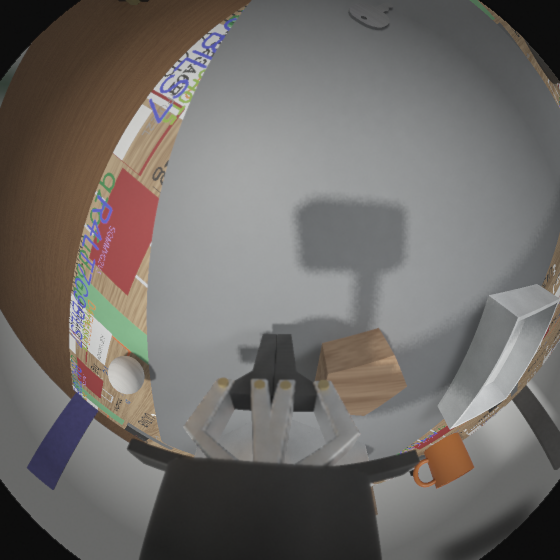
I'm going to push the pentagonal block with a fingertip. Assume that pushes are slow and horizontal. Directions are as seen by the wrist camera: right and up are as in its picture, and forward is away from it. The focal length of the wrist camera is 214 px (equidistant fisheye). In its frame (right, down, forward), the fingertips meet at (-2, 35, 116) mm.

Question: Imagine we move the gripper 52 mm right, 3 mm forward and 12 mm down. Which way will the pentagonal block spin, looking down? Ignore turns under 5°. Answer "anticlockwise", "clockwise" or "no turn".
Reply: clockwise

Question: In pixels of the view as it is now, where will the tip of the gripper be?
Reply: (361, 356)

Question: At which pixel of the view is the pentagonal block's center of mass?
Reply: (358, 376)

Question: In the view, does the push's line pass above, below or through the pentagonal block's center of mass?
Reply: Above it

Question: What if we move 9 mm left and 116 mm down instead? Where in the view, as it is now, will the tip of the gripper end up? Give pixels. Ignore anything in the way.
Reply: (266, 475)

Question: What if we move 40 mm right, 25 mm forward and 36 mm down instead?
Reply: (332, 377)
